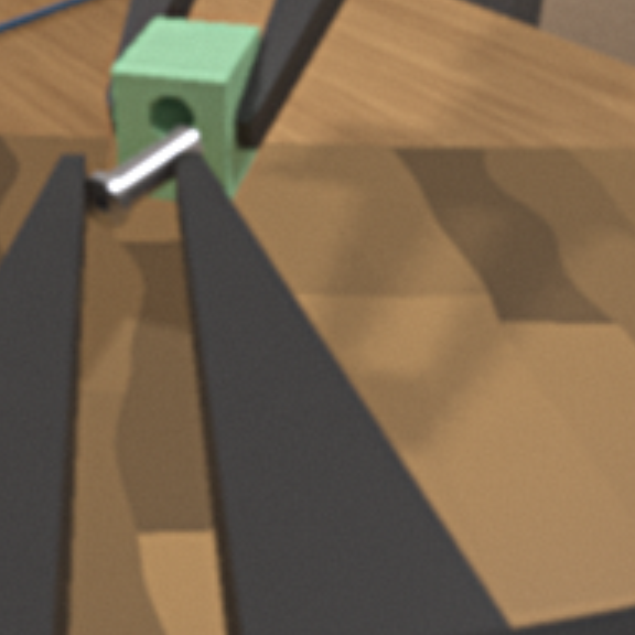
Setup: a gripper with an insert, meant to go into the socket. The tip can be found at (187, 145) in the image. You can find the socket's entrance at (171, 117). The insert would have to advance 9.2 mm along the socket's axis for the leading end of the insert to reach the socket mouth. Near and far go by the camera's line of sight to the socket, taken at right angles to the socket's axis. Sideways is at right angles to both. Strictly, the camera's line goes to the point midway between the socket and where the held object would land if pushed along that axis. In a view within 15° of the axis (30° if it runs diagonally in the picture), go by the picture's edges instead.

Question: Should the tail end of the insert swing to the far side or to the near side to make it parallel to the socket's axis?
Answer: Near side

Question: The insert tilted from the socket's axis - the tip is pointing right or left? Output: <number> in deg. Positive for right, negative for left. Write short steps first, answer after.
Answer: Tip at (187, 145)
20 mm back along its center line: (110, 197)
If it were straight, that would be at (149, 204)
The difference has a component of 36.9 px left
At about 6.28 px/mm, that's 36.9 / 6.28 = 5.9 mm
Its tail end leans asin(5.9 / 20) = 17° that way, so its tip points right
Final answer: 17

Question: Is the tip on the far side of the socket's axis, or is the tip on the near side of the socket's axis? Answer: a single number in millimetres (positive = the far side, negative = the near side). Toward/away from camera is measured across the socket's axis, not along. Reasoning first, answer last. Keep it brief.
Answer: Tip at (187, 145), socket at (171, 117)
Gap along the axis ≈ 9.2 mm
Pushed straight in, it lands at (202, 121)
Its miss has a component of 14.4 px to the near side
Scale that way ≈ 4.65 px/mm
Offset = 14.4 / 4.65 = 3.1 mm
Final answer: -3.1

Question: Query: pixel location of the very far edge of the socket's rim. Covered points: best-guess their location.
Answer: (160, 134)

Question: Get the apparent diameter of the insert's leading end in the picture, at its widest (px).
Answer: 40 px

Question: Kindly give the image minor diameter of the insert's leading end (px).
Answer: 26 px

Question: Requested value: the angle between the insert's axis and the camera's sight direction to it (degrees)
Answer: 49°
